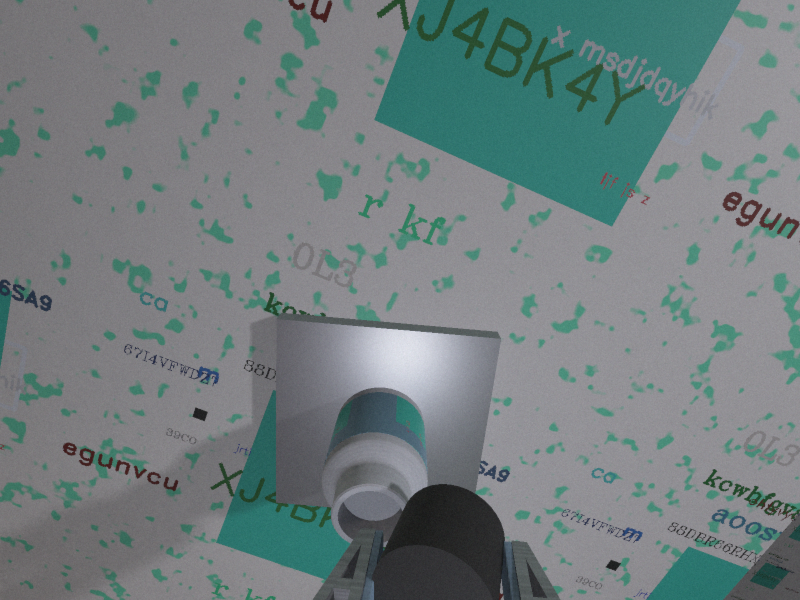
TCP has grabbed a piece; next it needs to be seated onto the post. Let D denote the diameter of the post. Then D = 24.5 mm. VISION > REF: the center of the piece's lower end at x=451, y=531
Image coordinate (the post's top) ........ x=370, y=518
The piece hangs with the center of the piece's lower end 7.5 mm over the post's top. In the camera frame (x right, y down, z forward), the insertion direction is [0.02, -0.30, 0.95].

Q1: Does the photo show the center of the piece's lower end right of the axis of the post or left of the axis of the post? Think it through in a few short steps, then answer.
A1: Leading end at x=451, y=531, post at x=370, y=518
Gap along the axis ≈ 7.5 mm
Pushed straight on, it lands at x=449, y=512
Its miss has a component of 78.8 px right
Scale that way ≈ 3.31 px/mm
Offset = 78.8 / 3.31 = 23.8 mm
So: right

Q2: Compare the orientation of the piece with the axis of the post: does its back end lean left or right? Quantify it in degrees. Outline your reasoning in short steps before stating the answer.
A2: Leading end at x=451, y=531
20 mm back along its center line: x=436, y=585
If it were straight, that would be at x=459, y=597
The difference has a component of 23.1 px left
At about 4.15 px/mm, that's 23.1 / 4.15 = 5.6 mm
Its back end leans asin(5.6 / 20) = 16° that way, so its leading end points right
So: left, 16°

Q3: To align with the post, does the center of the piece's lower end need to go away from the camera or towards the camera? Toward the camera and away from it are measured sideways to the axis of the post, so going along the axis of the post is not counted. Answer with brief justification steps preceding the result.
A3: Leading end at x=451, y=531, post at x=370, y=518
Gap along the axis ≈ 7.5 mm
Pushed straight on, it lands at x=449, y=512
Its miss has a component of 6.9 px towards the camera
Scale that way ≈ 2.68 px/mm
Offset = 6.9 / 2.68 = 2.6 mm
So: away

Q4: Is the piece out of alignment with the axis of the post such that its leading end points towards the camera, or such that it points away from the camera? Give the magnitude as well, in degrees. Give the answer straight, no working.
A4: away, 8°
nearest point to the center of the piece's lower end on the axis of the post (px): x=368, y=538
